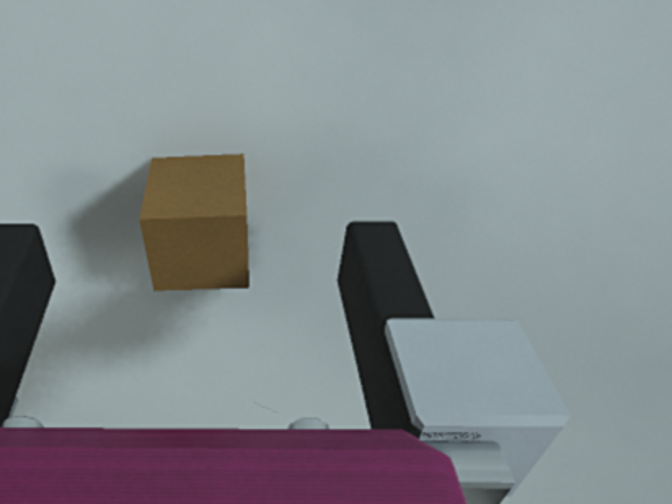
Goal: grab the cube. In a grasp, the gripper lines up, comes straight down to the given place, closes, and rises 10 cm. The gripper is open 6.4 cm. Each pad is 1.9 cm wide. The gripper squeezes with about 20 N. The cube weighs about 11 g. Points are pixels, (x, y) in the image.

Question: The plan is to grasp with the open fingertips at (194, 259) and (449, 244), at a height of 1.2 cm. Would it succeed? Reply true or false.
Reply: false
